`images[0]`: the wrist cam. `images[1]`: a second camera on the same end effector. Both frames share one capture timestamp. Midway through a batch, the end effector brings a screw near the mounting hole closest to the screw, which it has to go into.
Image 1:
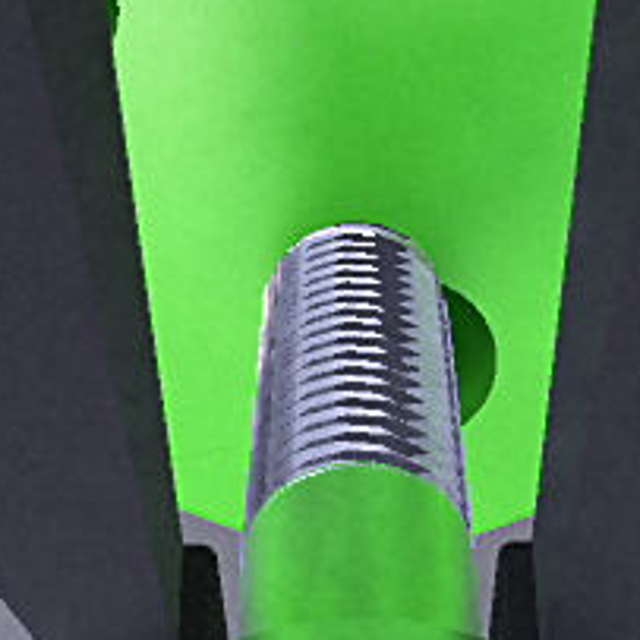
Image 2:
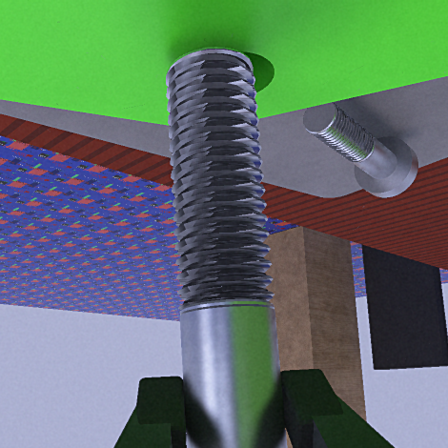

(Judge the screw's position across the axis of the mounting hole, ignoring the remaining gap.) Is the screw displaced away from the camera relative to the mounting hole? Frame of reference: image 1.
No
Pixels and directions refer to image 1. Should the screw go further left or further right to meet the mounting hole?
right
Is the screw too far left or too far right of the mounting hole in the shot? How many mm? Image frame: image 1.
Left, 5.7 mm
